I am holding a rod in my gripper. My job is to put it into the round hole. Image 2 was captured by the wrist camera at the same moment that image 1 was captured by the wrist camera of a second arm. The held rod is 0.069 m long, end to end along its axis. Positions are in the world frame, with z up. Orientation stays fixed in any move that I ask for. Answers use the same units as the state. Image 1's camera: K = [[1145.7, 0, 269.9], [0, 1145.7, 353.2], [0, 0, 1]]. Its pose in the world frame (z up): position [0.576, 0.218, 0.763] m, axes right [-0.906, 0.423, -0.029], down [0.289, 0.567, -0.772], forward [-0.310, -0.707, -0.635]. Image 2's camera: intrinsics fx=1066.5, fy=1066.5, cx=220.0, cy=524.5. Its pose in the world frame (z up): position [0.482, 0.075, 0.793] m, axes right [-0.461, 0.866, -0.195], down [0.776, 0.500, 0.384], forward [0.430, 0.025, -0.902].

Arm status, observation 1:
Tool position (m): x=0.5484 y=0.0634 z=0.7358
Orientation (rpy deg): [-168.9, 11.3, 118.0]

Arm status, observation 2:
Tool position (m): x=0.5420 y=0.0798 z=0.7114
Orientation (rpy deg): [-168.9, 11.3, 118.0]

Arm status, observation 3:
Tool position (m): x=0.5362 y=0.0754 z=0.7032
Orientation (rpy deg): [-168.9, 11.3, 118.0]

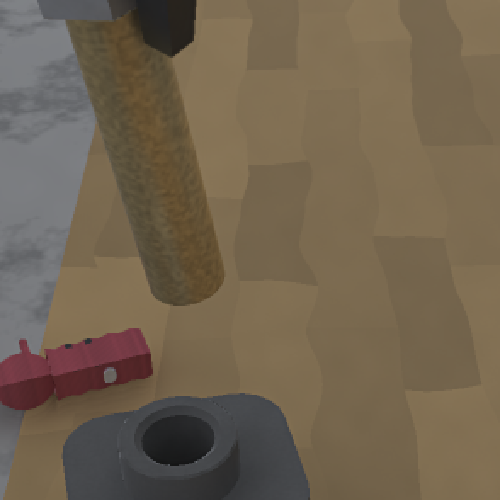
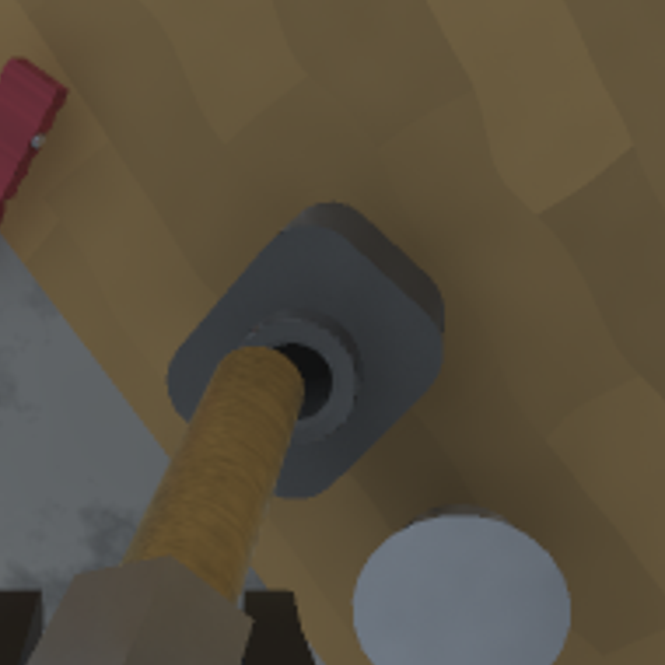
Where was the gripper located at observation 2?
x=0.5420 y=0.0798 z=0.7114
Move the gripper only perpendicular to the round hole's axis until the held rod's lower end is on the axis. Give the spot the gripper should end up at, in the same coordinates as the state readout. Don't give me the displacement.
x=0.5420 y=0.0796 z=0.7032
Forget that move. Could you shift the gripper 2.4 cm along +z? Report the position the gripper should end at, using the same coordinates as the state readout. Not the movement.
x=0.5362 y=0.0754 z=0.7272
